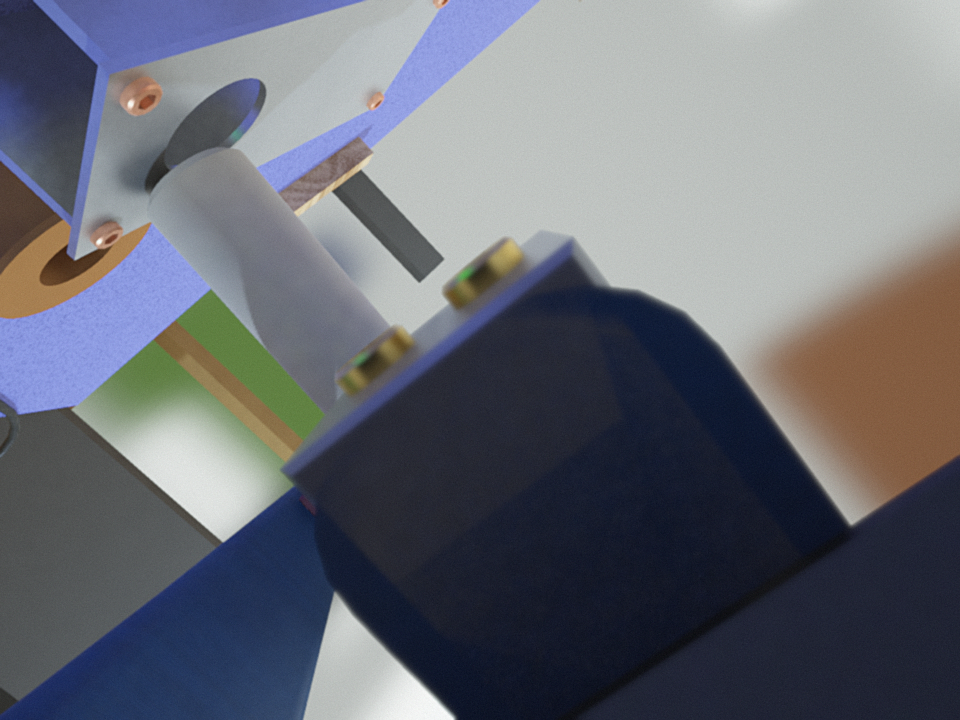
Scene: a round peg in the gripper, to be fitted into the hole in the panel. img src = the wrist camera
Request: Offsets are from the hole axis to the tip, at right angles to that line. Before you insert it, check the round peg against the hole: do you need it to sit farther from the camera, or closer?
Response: Closer
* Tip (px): (190, 178)
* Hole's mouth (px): (217, 127)
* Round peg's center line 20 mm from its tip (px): (261, 258)
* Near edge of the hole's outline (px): (199, 103)
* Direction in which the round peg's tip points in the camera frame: [-0.62, -0.76, -0.18]
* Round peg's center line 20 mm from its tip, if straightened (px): (266, 253)
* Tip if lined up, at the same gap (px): (227, 137)
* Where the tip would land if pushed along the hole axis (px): (180, 168)
